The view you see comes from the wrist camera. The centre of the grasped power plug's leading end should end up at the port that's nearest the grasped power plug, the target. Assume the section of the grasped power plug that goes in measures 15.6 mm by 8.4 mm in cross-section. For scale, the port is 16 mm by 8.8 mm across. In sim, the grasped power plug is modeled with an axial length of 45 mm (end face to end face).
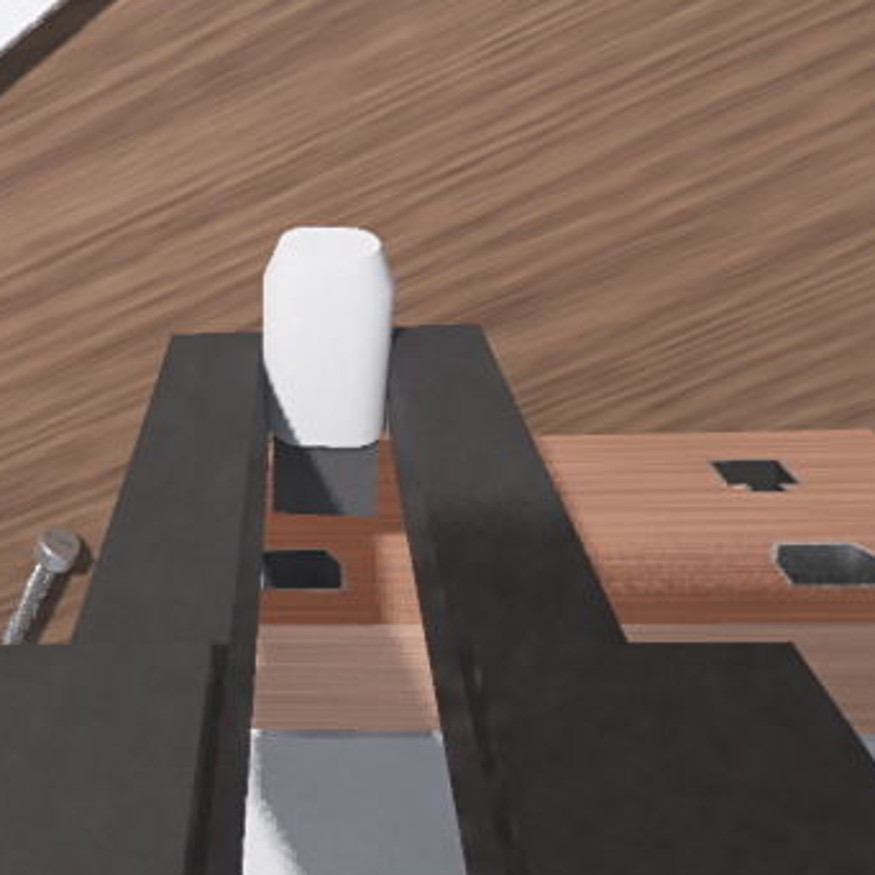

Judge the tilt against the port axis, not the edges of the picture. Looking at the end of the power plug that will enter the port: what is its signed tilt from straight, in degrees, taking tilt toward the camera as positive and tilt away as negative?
-7°

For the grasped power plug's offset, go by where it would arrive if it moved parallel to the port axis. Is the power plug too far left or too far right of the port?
right

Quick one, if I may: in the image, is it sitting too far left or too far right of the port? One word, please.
right

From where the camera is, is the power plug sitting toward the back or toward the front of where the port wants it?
front

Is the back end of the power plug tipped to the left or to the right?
right

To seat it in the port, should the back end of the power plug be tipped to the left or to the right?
left

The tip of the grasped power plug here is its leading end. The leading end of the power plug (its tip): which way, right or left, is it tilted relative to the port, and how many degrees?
Left, 4°
